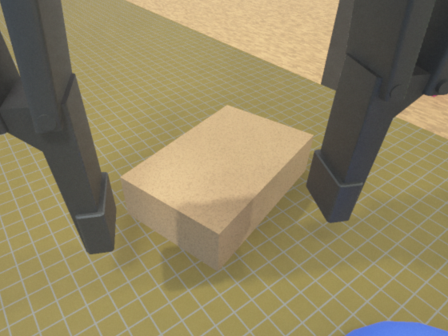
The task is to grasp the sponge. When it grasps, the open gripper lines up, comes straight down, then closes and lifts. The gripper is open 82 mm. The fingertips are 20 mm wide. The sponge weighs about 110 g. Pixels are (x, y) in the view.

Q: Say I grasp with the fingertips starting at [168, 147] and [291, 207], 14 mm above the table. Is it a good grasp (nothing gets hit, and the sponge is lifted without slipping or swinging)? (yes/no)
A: yes
